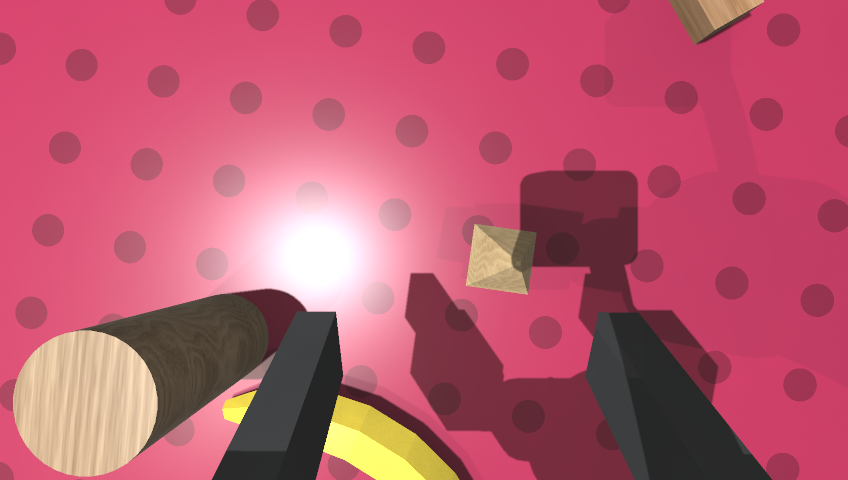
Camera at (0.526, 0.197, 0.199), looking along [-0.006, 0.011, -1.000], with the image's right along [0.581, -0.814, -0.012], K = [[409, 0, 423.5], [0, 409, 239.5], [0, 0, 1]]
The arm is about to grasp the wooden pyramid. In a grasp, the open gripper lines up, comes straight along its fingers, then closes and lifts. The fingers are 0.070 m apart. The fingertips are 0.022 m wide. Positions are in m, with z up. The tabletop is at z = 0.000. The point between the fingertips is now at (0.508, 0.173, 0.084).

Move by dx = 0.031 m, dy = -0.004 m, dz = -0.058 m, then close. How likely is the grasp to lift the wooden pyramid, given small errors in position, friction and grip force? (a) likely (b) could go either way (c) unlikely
b
